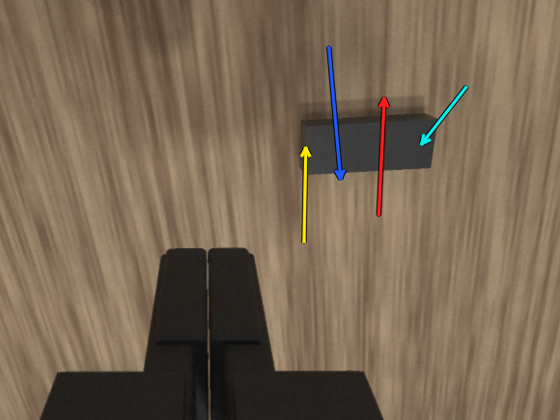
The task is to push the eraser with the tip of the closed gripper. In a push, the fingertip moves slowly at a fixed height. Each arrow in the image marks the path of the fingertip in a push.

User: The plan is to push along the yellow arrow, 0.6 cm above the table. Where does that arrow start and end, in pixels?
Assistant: From [304, 242] to [305, 148]

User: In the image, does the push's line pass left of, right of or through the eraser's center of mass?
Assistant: Left of it

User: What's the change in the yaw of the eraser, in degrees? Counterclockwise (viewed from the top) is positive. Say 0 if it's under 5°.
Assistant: -39
